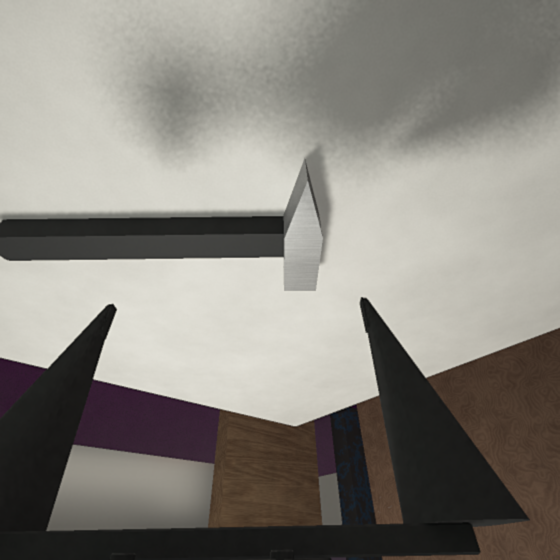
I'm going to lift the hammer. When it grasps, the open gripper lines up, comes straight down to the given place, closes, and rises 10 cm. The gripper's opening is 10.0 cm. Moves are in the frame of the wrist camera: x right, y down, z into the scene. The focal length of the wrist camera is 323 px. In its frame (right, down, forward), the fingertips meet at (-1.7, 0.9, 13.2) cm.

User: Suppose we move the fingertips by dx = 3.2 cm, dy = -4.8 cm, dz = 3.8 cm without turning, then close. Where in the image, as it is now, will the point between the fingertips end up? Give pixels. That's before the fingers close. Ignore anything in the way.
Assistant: (307, 206)

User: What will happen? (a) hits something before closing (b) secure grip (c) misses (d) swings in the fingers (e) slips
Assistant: b
